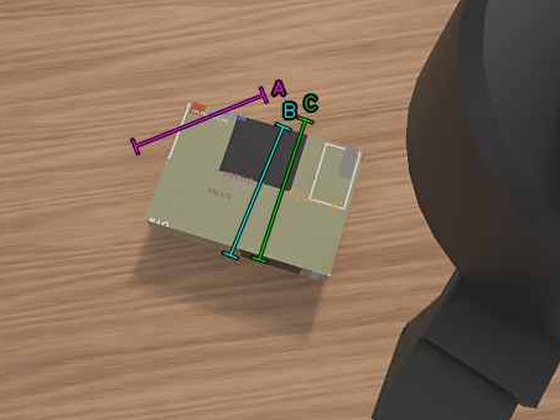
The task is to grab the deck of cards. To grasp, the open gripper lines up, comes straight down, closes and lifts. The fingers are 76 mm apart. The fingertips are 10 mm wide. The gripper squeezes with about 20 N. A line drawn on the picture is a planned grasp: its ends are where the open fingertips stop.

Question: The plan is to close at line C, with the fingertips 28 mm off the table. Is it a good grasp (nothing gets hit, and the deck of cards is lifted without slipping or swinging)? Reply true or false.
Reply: false
